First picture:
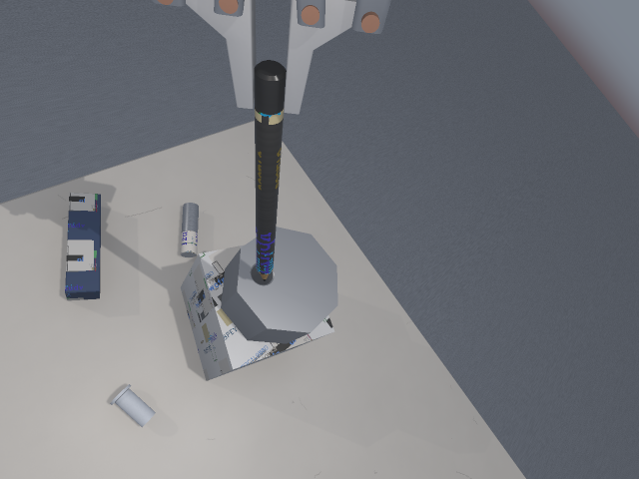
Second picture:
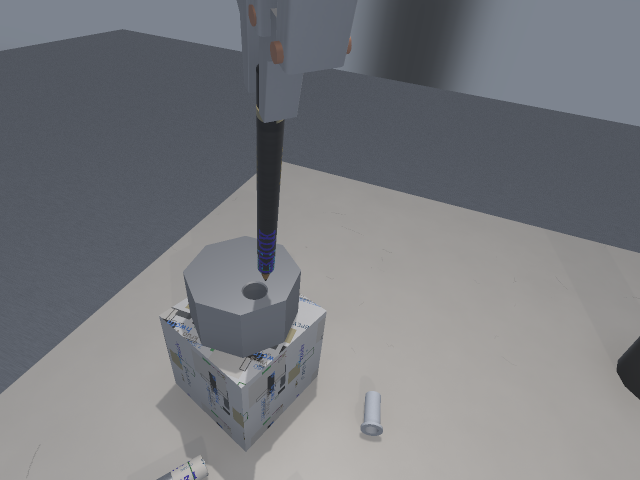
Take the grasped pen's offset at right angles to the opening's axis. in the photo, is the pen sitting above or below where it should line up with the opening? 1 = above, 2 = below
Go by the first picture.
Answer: 2
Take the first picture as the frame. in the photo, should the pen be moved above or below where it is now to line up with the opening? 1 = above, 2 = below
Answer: 1
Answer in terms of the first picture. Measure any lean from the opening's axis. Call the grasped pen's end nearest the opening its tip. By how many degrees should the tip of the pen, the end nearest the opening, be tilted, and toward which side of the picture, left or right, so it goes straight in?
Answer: 19° to the left
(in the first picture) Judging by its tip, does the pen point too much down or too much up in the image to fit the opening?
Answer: down
